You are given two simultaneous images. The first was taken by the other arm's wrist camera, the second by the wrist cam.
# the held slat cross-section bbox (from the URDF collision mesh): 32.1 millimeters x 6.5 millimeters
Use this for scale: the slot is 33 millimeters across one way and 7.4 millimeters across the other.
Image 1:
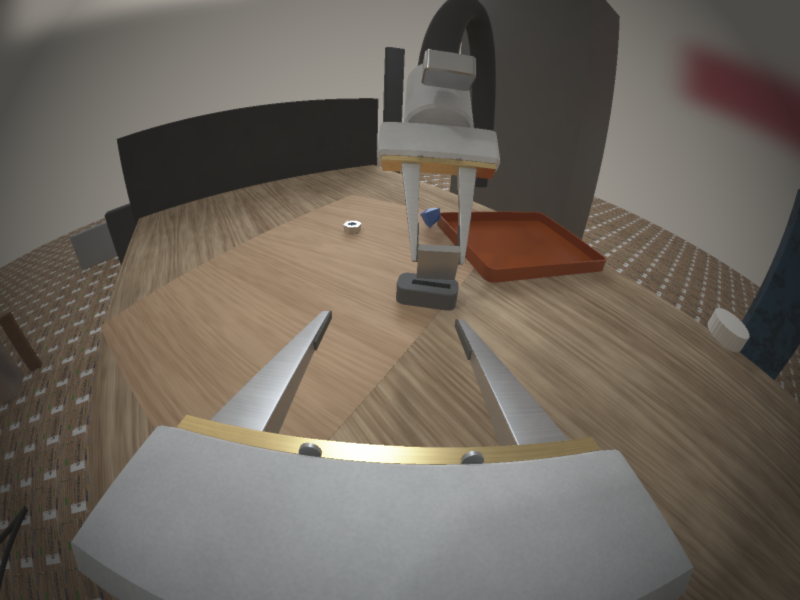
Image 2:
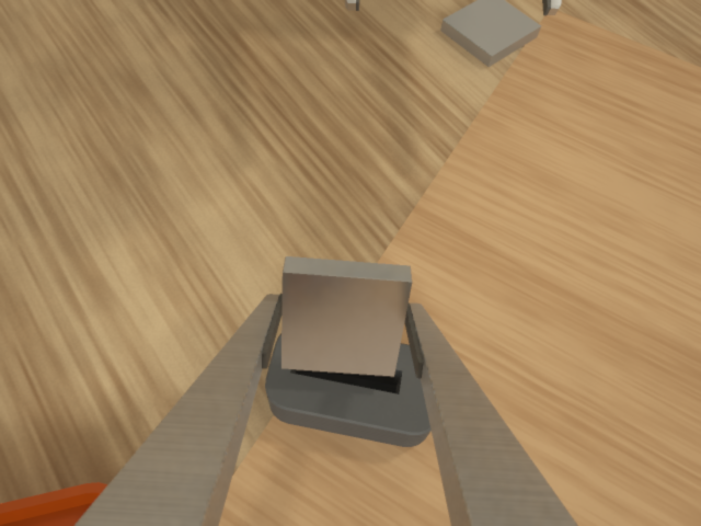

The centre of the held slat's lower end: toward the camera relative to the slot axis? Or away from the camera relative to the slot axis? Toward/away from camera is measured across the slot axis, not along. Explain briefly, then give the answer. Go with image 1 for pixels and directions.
Image 1: leading end at [435, 276], slot at [431, 284]
Image 2: leading end at [338, 364], slot at [346, 371]
Let g be the gap along the axis, d the offset away from image 1's camera, and s the offset to the right in image 1
s ≈ 2.7 mm
In image 1 it looks 6.8 mm out along the axis: 0.84 g + 0.54 d = 6.8
In image 2 it looks 1.8 mm out along the axis: 0.33 g - 0.94 d + 0.02 s = 1.8
Solving: g = 7.6 mm, d = 0.8 mm
Final answer: Away
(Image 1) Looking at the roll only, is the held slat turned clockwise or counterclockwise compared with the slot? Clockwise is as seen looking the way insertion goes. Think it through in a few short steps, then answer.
Across its leading end, its midline runs from [416, 275] to [454, 277]
Matched to the slot, that would run from [416, 273] to [454, 279]
So it's rolled about 8° counterclockwise
Final answer: Counterclockwise
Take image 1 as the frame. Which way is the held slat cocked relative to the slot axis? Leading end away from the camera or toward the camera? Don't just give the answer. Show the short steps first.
If it were straight, the held slat would be seen about 59° from end-on
It's seen about 37° from end-on
Its top leans 59 - 37 = 22° toward the camera, so its leading end points away from the camera
Final answer: Away
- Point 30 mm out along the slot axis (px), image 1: [434, 252]
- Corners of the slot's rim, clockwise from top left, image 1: [412, 279], [450, 284], [450, 289], [411, 283]
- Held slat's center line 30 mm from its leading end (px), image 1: [439, 252]
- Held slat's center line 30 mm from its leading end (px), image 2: [346, 285]
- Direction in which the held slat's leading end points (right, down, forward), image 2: [-0.08, 0.78, 0.61]
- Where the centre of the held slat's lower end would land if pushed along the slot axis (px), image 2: [337, 373]
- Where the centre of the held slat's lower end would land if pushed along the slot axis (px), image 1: [434, 283]
